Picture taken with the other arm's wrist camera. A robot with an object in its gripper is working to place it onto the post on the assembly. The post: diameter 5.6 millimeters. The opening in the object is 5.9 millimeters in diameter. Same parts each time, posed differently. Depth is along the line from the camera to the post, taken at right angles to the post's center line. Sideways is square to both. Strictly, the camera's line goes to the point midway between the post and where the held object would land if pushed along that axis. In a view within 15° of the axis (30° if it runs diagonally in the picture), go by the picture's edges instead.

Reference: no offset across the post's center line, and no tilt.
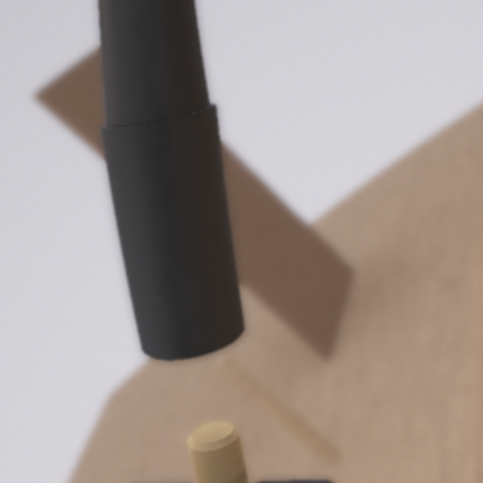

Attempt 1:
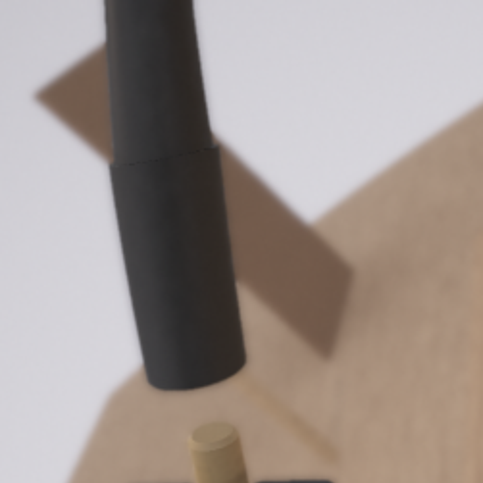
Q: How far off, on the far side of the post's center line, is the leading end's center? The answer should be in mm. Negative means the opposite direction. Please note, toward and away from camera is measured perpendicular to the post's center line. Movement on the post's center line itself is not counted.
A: 1

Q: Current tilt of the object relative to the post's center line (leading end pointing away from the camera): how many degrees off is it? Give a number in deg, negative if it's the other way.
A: -3
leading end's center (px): [197, 371]

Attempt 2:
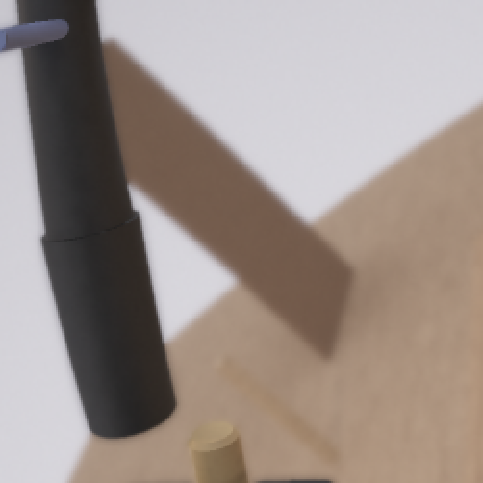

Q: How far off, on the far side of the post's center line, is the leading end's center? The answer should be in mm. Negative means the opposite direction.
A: 8

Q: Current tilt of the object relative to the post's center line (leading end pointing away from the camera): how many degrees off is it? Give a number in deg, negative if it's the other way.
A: 0
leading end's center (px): [133, 416]

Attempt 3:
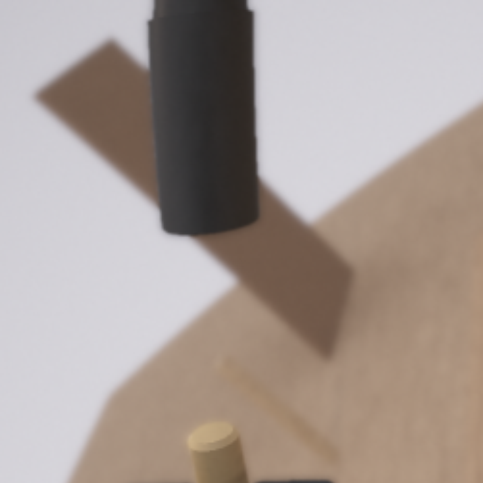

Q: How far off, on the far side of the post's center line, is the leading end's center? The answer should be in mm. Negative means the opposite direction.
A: 10

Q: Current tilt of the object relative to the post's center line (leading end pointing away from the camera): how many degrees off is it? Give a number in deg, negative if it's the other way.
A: -1
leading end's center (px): [211, 224]

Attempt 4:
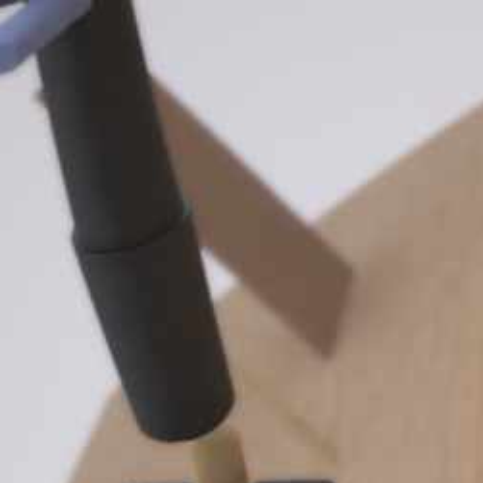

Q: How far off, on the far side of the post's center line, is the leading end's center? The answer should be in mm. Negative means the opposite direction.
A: 0

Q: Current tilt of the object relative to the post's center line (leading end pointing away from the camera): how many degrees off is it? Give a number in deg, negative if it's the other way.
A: 15
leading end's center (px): [185, 407]

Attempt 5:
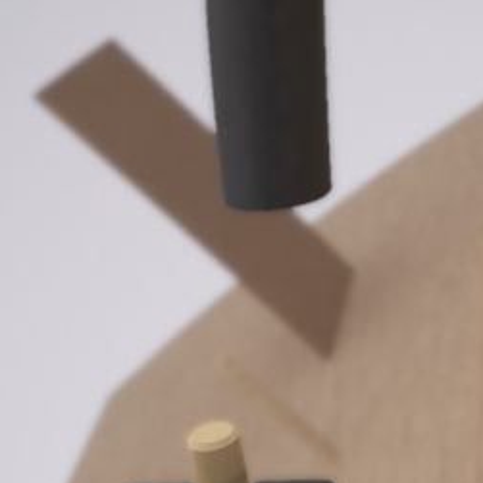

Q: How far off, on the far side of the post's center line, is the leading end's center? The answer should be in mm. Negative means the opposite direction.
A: 3

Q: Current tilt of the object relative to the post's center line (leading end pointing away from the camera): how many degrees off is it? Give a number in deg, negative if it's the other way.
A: 3
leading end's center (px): [277, 196]

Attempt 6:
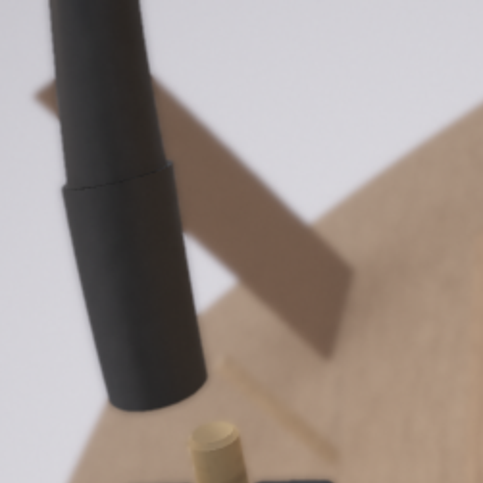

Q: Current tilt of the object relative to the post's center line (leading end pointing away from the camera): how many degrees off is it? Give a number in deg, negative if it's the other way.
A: 0
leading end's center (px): [158, 388]

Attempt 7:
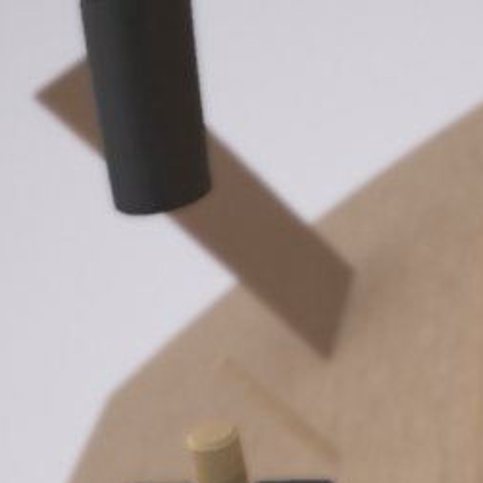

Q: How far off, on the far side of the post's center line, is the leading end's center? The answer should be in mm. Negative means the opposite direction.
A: 11

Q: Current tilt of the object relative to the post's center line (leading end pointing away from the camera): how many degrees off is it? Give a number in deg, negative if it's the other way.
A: 9
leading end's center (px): [163, 196]
